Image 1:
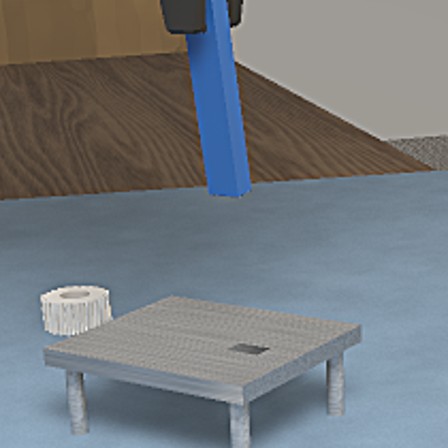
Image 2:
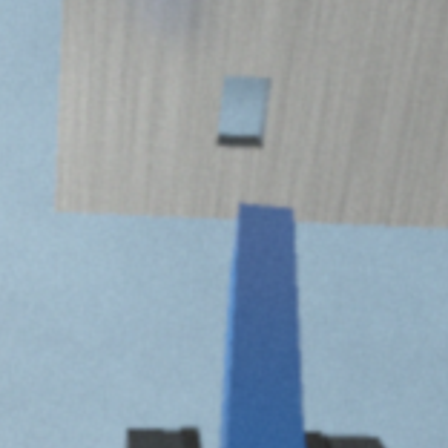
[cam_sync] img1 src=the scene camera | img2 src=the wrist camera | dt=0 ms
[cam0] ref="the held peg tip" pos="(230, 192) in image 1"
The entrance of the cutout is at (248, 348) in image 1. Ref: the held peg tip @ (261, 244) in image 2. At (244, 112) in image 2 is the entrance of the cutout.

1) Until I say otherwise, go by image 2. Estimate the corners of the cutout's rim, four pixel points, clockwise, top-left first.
(224, 75), (272, 77), (263, 148), (216, 146)
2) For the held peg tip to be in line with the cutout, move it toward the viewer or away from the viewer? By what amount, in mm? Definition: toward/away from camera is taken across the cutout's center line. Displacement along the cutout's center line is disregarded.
2.0 mm away
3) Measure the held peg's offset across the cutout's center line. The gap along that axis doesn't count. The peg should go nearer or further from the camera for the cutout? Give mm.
Further, 2.0 mm.
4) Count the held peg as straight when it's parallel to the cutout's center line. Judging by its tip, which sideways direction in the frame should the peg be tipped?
Left
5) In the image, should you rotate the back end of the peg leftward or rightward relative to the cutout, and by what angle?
Rightward, 7°
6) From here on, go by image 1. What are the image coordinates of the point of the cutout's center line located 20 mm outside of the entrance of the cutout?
(244, 276)
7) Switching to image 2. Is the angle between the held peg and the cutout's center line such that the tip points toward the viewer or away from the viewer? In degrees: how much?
3° away
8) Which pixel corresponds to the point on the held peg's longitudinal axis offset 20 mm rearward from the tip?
(259, 338)
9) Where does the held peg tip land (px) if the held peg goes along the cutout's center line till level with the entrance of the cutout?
(220, 106)
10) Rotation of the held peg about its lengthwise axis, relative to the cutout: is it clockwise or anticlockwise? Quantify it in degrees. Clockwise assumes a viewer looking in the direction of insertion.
0°
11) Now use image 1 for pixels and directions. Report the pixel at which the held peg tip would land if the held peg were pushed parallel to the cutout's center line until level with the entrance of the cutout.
(239, 352)
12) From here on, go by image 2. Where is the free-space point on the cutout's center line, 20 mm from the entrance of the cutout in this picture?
(263, 169)
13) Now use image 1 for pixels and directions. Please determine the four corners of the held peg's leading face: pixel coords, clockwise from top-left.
(209, 195), (222, 187), (251, 190), (238, 198)
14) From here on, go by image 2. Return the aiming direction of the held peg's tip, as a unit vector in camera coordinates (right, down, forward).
[0.12, -0.51, 0.85]
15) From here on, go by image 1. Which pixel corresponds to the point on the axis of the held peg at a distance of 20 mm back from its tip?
(219, 114)
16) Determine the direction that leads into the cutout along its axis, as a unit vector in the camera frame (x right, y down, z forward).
[0.05, 0.91, 0.42]
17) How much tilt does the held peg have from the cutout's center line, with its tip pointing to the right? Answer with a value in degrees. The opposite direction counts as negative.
5
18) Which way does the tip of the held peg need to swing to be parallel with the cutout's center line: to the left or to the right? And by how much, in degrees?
5° left
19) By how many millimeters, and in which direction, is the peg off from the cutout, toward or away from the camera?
2.3 mm toward the camera
